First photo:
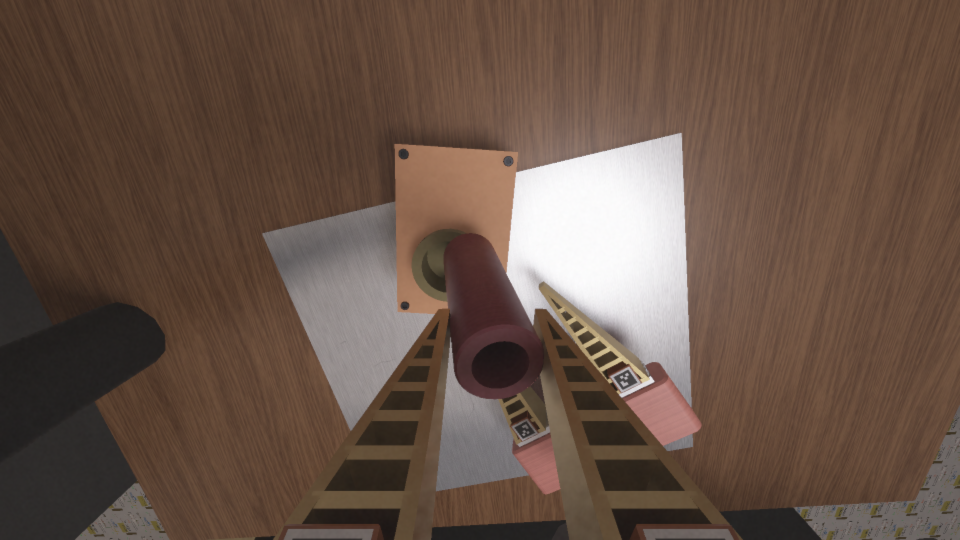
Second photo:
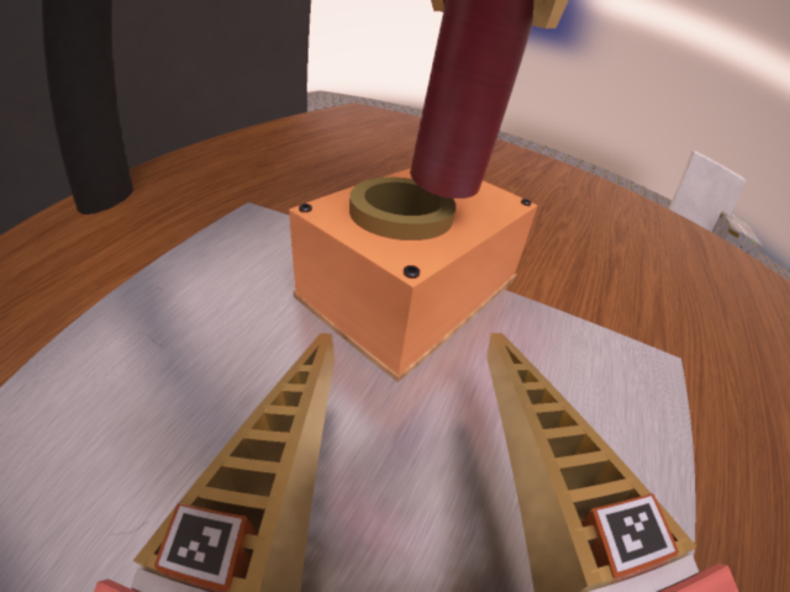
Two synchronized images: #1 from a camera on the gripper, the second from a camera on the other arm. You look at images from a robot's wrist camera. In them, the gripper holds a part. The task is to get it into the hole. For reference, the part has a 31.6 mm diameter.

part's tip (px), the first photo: [469, 258]
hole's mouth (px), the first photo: [448, 267]
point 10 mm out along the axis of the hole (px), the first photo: [447, 272]
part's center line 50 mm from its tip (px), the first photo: [480, 297]
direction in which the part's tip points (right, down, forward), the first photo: [-0.14, -0.40, 0.91]
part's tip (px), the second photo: [445, 178]
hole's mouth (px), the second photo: [403, 197]
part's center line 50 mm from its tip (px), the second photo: [474, 70]
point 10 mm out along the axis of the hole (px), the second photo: [405, 177]
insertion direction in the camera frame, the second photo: [-0.10, 0.76, 0.64]
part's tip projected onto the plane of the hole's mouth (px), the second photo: [441, 201]
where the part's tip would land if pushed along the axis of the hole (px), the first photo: [470, 252]

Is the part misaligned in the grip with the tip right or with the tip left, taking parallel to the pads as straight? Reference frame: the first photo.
left

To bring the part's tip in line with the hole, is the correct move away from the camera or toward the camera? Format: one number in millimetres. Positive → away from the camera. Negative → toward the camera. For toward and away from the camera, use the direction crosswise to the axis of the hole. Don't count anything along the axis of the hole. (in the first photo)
+12.7

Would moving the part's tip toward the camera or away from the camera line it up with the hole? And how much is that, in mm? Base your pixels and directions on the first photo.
away, 12.7 mm

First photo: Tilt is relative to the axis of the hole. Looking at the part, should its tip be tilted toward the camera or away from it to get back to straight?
away

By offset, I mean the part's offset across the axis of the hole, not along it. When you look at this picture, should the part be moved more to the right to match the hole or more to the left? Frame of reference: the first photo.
left

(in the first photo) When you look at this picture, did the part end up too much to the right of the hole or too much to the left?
right

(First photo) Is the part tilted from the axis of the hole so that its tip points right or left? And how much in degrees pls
left, 9°
